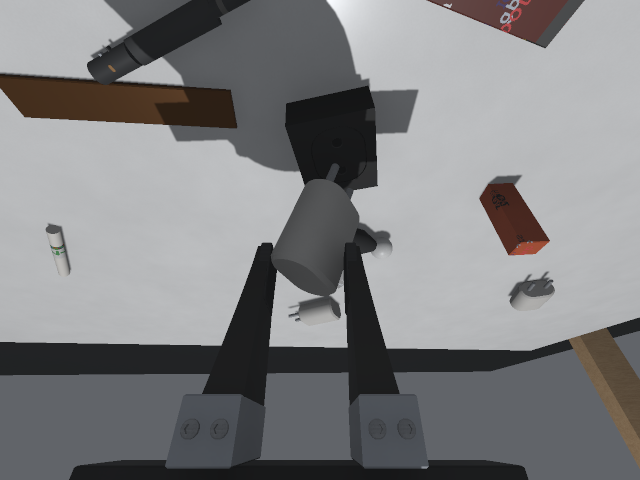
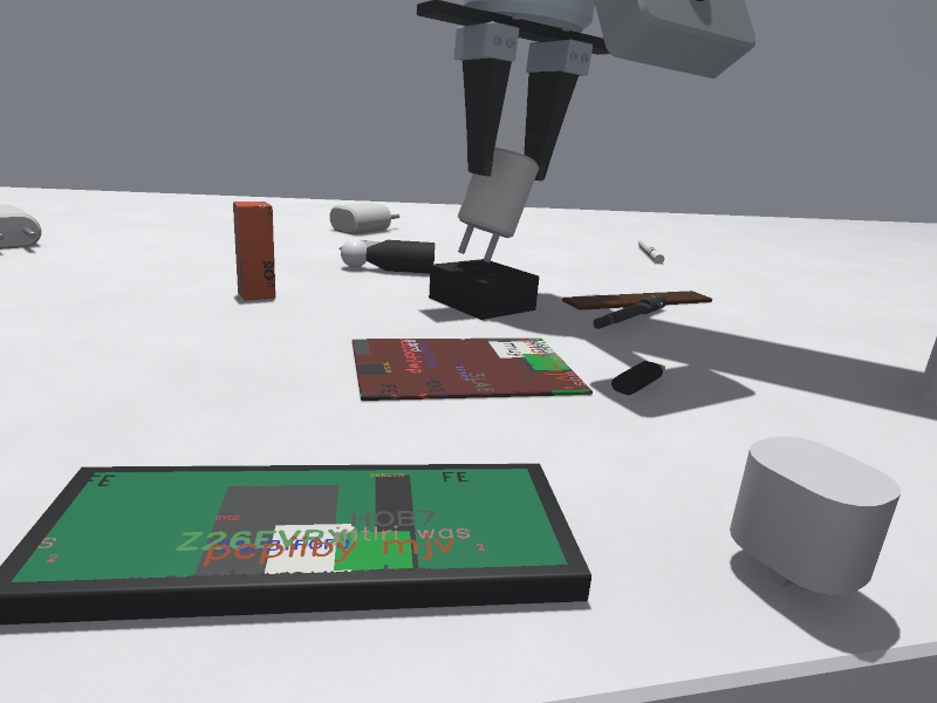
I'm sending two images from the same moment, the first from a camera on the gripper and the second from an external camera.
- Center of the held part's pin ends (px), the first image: (343, 178)
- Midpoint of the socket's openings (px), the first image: (339, 157)
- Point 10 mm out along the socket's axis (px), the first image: (341, 169)
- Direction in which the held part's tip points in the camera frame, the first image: [0.32, -0.82, 0.48]
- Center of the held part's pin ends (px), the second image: (473, 257)
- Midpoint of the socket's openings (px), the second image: (483, 270)
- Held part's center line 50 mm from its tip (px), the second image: (502, 181)
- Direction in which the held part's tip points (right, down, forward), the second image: [-0.35, 0.93, 0.09]
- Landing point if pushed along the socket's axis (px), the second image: (472, 267)
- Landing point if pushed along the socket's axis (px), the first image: (342, 171)
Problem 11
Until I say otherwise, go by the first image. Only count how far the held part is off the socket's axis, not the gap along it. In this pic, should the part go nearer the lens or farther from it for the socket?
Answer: Nearer
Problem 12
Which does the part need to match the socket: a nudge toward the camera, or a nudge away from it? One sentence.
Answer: It needs a nudge toward the camera.
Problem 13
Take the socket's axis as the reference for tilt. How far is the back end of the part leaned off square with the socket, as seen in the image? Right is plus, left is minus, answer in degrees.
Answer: -22.1°
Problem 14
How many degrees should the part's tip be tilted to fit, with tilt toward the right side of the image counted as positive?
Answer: -22.1°
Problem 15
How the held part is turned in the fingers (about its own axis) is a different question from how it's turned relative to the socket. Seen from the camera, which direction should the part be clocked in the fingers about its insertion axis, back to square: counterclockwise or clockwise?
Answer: clockwise
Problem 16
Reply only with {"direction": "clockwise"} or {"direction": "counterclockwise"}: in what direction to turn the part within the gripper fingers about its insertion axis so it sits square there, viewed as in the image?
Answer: {"direction": "clockwise"}
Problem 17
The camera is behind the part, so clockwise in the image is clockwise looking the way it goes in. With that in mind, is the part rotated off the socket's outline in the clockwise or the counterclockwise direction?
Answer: It's rotated off in the counterclockwise direction.
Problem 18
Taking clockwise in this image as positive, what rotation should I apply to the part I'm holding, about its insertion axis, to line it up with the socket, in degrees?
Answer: +19.5°
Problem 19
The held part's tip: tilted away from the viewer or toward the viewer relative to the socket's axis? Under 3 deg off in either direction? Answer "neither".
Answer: neither
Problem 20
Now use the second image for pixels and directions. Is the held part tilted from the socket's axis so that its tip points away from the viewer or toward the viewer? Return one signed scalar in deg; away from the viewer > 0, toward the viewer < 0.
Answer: -15.0
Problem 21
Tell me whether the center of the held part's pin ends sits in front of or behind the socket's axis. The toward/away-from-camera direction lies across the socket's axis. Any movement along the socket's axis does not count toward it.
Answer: Behind
